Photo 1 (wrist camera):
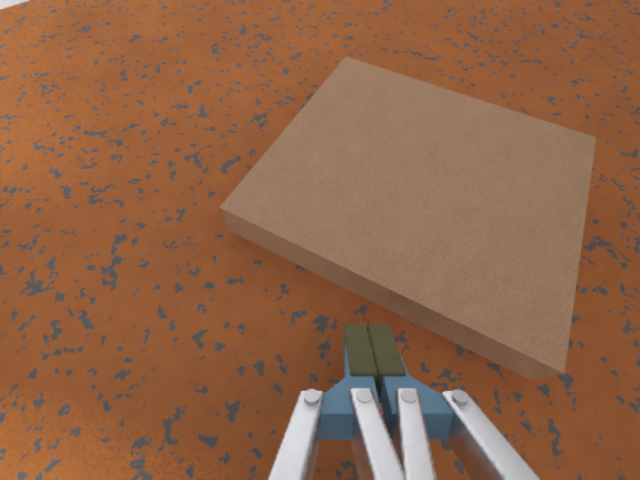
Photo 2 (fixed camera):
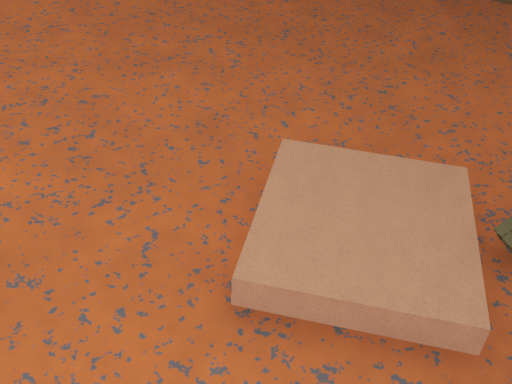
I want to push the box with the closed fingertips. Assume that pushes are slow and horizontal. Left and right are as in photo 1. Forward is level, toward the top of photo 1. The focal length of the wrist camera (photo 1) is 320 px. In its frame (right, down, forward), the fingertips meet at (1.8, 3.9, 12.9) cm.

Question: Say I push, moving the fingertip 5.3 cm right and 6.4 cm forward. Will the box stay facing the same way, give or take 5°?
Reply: No.

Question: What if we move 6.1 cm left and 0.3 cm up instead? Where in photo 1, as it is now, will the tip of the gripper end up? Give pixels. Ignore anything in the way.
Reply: (213, 334)
